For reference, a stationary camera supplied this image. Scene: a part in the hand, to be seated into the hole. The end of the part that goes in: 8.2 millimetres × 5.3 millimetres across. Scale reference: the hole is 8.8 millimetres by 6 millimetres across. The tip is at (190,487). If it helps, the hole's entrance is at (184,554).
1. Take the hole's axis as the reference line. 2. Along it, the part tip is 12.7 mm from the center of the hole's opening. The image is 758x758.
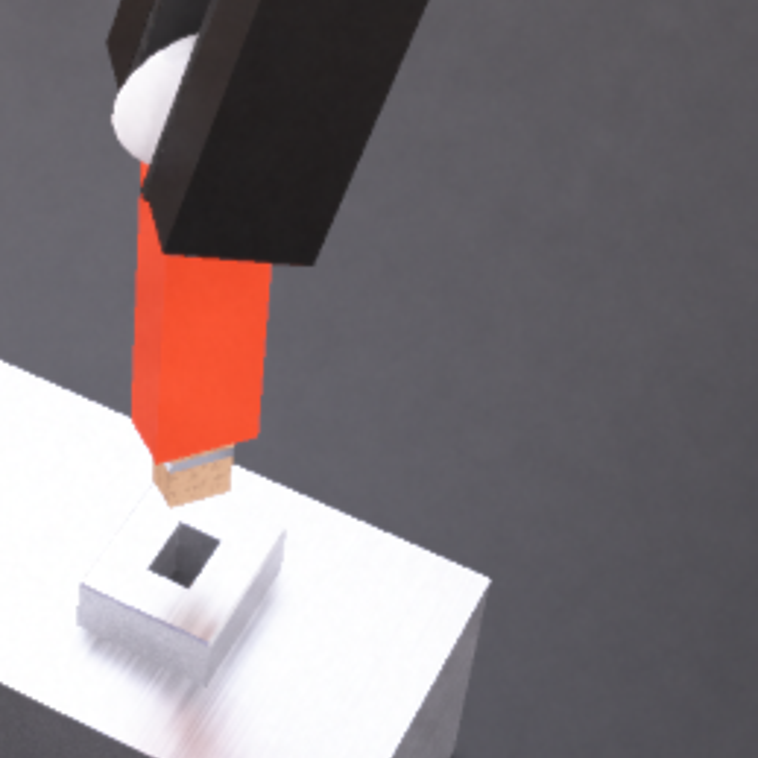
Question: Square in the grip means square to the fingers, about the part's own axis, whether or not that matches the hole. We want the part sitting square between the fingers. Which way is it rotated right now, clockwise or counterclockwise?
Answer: Right now it's rotated counterclockwise, by 12°.
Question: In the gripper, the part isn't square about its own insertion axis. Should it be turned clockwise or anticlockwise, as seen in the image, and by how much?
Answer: clockwise, 12°
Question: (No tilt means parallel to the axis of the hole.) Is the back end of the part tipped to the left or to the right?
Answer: left
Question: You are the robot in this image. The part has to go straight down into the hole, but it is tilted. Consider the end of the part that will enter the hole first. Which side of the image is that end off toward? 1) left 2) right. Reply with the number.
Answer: 2
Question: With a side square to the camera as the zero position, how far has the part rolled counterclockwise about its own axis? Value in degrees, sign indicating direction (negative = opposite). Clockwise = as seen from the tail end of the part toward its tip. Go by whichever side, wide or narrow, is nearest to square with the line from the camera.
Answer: 26
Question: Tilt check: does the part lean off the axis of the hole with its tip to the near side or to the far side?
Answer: near side
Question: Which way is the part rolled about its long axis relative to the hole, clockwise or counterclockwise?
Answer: clockwise
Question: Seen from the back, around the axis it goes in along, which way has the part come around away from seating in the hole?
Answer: Clockwise
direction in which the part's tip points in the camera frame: [-0.05, 0.83, 0.56]
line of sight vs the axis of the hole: 39°
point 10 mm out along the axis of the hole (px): (189,501)
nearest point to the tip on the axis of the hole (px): (191,487)
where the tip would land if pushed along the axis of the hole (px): (184,554)
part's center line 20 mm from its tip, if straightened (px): (201,373)
